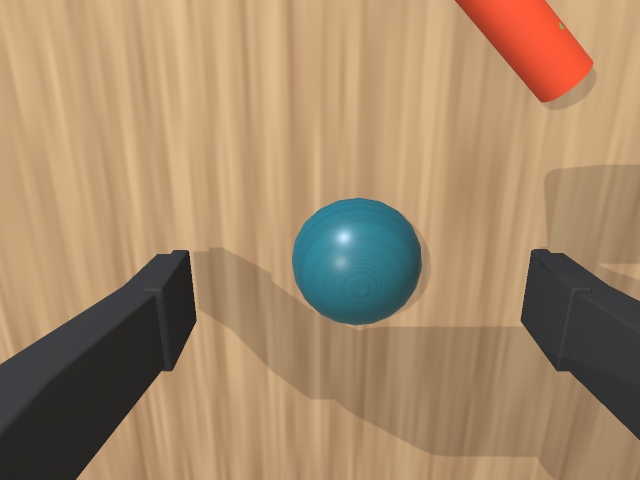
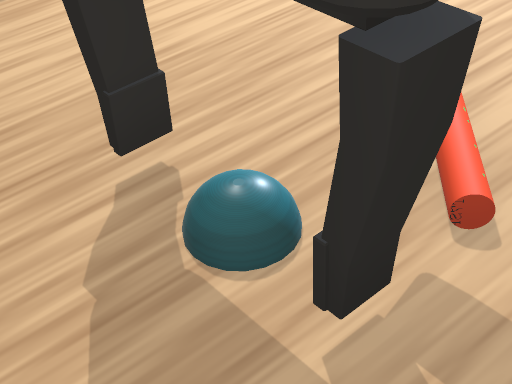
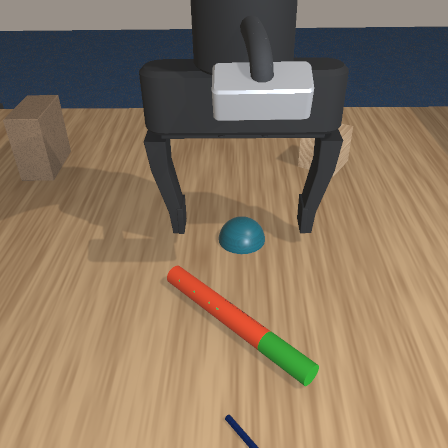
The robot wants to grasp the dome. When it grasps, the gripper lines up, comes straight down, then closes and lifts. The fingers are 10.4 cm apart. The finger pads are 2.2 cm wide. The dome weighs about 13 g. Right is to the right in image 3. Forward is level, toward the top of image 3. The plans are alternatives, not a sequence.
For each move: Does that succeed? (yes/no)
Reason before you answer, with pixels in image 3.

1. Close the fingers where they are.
Open fingertips: (185, 226) and (298, 225)
Their height above the table: 1.3 cm
Way in: clear.
The fingers overlap it by 0.8 cm from their tips.
They meet a corner or a slope.
That's too steep for friction to hold.
Answer: no

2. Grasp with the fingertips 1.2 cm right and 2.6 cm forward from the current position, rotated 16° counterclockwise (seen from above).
Open fingertips: (200, 219) and (303, 202)
Their height above the table: 1.3 cm
Way in: clear.
The fingers overlap it by 0.4 cm from their tips.
They only catch its edge, so the first finger pushes it aside.
Answer: no
